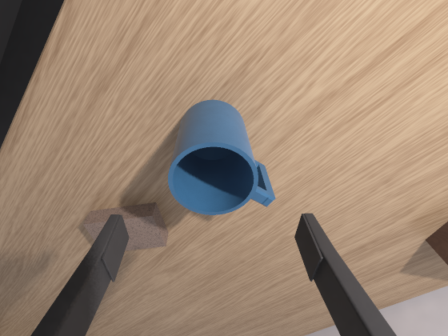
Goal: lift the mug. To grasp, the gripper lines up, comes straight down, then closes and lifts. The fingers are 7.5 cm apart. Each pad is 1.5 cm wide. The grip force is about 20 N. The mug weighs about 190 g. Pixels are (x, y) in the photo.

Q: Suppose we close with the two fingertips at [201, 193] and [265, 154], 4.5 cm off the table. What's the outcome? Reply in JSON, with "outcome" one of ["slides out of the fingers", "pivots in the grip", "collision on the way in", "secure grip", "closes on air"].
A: {"outcome": "secure grip"}
